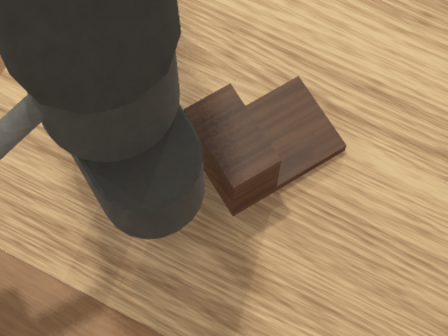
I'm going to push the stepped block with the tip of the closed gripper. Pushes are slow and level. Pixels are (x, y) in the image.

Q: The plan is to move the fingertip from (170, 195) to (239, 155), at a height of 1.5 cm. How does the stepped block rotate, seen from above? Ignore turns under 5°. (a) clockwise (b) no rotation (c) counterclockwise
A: b

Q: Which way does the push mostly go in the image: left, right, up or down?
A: right
